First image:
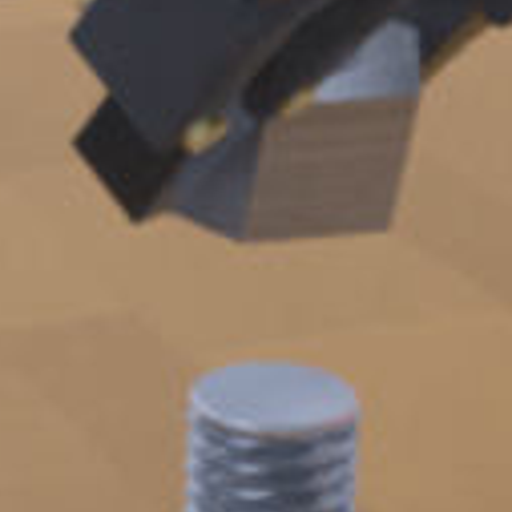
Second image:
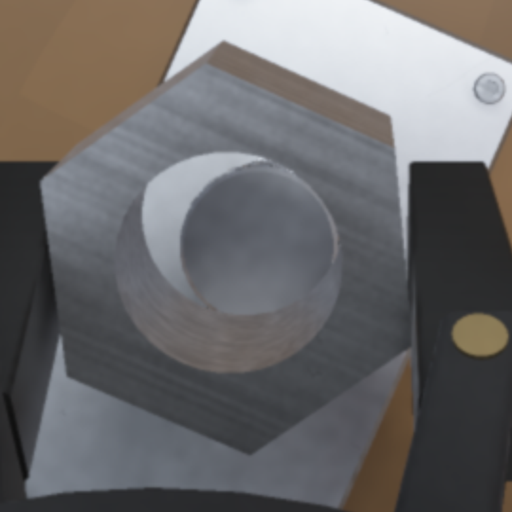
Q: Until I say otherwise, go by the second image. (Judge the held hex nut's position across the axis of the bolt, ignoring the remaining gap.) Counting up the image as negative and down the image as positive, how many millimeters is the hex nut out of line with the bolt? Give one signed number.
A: -5.3 mm
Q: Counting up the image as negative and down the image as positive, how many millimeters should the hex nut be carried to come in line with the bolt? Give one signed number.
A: +5.3 mm
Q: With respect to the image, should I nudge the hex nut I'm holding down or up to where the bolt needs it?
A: down
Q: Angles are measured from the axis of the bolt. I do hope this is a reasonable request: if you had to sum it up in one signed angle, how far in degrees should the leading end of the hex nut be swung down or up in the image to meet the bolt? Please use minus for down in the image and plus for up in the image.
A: -10°
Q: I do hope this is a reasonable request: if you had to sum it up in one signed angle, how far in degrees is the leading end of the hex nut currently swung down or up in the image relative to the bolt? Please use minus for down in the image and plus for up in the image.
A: +10°
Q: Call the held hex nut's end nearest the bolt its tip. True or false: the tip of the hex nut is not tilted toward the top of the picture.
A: False
